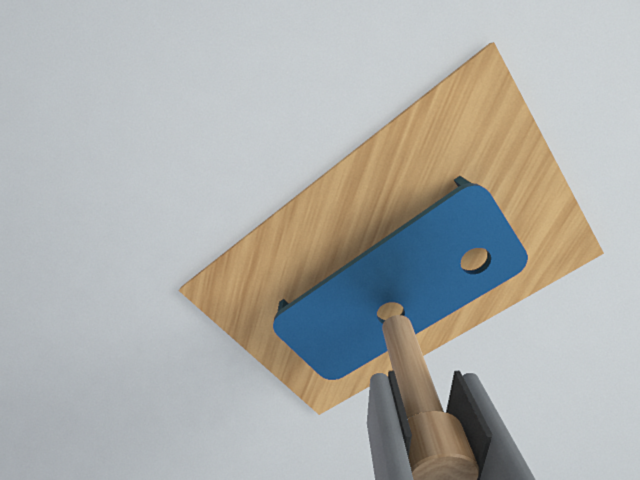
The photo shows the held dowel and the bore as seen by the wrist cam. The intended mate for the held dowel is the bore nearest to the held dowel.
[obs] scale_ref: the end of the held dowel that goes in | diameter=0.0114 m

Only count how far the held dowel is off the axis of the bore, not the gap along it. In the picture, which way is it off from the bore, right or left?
right
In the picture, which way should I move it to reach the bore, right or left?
left
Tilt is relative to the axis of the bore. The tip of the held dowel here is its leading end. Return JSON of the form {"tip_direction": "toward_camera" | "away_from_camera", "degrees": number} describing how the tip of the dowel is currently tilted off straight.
{"tip_direction": "toward_camera", "degrees": 2}
